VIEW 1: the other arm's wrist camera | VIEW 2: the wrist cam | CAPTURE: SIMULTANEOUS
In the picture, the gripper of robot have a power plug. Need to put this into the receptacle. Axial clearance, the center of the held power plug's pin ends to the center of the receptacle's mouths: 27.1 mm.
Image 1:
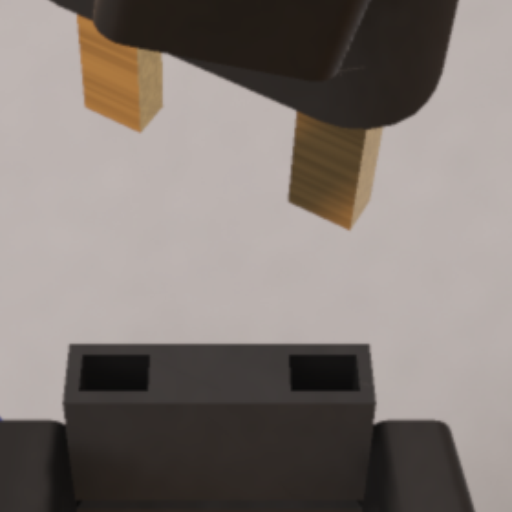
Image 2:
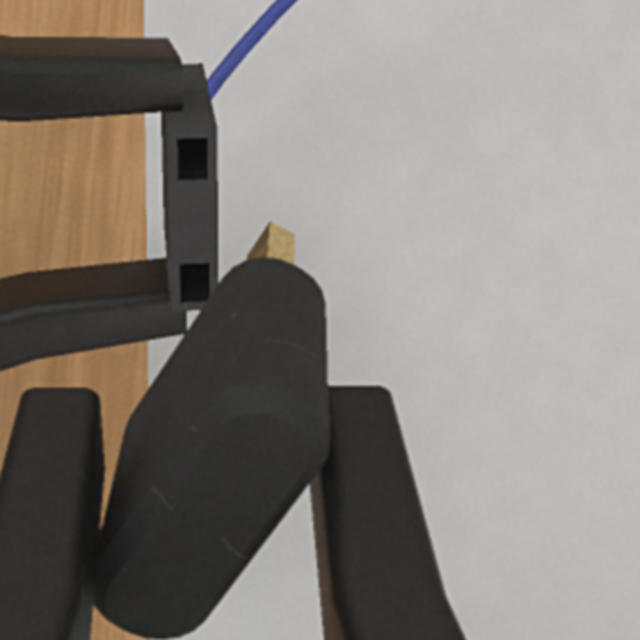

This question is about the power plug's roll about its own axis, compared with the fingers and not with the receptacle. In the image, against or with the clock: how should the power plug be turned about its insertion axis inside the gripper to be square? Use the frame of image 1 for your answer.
against the clock
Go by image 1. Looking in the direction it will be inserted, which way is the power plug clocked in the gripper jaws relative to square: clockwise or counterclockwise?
Clockwise
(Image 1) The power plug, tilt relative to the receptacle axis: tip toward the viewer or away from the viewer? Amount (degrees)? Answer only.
Away, 8 degrees
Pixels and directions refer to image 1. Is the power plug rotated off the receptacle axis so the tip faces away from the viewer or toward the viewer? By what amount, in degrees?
Away, 8 degrees
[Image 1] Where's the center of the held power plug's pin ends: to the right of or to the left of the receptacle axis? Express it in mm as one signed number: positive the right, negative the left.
0.4
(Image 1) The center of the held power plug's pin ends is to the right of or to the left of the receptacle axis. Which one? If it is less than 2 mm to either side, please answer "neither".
neither
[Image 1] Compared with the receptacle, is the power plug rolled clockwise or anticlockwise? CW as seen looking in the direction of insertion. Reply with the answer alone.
Clockwise
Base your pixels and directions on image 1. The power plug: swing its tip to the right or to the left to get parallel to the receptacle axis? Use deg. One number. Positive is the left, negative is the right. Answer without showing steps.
-1
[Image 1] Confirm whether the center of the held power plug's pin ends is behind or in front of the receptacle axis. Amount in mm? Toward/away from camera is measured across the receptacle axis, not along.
Behind, 3.7 mm
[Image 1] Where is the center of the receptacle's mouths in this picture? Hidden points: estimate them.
(219, 372)
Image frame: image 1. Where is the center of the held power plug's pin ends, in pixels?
(223, 156)
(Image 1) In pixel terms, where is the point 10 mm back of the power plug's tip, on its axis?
(226, 81)
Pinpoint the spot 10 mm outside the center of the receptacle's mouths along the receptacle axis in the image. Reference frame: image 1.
(219, 308)
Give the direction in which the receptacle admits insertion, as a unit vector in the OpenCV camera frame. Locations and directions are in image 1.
[0.00, 0.74, 0.68]
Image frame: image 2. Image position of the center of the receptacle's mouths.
(193, 222)
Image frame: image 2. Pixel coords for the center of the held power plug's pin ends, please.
(230, 302)
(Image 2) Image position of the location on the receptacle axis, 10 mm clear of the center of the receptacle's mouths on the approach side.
(197, 249)
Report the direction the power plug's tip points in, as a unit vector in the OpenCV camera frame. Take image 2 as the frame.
[0.06, -0.37, 0.93]
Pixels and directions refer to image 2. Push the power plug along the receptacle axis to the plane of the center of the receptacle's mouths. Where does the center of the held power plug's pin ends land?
(216, 223)
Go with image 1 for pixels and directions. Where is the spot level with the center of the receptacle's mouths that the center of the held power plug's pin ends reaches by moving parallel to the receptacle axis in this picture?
(222, 345)
